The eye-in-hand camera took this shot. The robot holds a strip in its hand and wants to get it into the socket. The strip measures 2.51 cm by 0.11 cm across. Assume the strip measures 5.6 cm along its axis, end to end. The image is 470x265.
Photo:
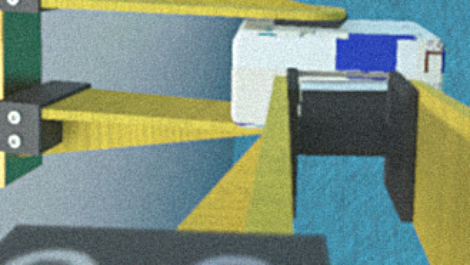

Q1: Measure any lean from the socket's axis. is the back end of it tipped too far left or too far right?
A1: left
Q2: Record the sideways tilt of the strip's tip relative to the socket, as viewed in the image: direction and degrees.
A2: Right, 2°
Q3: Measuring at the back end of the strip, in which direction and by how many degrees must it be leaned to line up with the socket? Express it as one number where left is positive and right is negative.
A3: -2°
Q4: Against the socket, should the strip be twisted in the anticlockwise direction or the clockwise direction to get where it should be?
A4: clockwise
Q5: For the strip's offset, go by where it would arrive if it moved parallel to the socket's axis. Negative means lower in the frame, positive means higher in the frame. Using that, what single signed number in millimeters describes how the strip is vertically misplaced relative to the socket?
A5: +2.5 mm
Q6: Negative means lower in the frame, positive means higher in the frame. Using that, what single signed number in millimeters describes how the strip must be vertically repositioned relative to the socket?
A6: -2.5 mm
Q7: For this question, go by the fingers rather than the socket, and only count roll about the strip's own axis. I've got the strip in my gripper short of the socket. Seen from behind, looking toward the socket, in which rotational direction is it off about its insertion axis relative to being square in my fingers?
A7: Counter-clockwise
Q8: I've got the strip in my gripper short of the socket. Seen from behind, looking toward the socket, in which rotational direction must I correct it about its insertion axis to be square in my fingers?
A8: Clockwise
